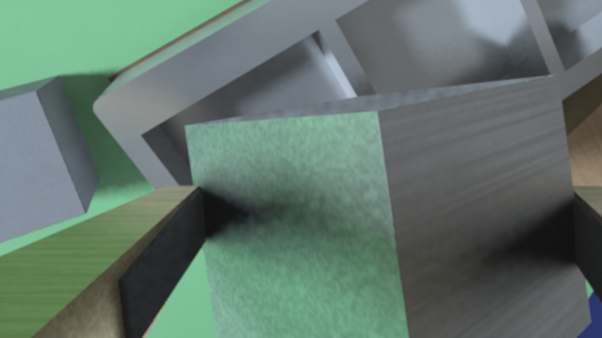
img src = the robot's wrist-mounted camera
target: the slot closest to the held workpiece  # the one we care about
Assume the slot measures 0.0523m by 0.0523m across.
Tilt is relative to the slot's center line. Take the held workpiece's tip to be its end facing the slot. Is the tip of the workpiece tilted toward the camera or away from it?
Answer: away
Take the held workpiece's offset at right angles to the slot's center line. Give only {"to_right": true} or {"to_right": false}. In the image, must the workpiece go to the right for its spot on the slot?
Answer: {"to_right": true}
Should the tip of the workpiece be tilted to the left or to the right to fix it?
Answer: The tip should be tilted to the right.
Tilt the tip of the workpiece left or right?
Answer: Right
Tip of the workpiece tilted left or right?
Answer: Left
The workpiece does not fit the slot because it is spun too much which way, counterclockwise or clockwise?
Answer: clockwise
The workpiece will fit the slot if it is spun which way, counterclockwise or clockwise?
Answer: counterclockwise
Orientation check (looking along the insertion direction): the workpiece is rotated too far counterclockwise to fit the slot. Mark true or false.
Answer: False
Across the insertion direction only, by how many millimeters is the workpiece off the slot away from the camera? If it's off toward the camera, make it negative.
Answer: +2.1 mm
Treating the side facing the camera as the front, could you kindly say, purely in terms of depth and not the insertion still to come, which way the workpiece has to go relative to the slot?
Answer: Toward the front
